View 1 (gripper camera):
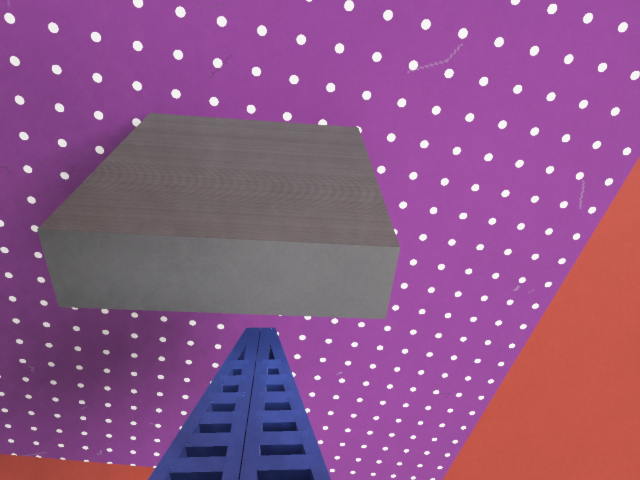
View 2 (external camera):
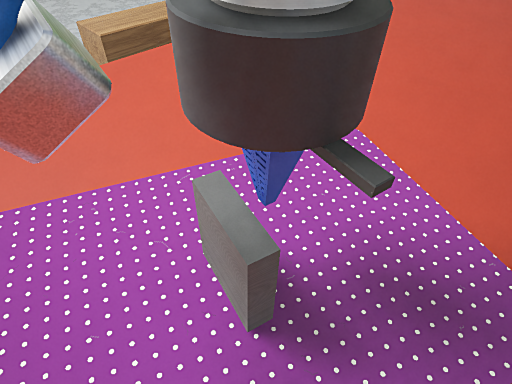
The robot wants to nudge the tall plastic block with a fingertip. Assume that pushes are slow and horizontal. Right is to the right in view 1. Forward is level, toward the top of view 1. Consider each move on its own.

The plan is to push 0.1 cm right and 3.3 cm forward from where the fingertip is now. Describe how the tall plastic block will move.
It starts to tip over.

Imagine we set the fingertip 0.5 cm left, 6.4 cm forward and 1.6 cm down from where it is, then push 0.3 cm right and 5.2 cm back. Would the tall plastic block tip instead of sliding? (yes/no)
yes

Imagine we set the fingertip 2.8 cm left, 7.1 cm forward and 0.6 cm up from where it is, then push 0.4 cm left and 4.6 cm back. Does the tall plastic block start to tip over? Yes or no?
Yes

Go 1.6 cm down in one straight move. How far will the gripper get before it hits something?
All the way

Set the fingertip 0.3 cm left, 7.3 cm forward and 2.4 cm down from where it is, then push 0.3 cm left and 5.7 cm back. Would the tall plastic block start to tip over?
Yes.

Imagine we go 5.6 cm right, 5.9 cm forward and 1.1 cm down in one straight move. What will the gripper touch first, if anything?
The tall plastic block

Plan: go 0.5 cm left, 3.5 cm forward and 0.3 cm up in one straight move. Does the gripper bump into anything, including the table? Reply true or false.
true
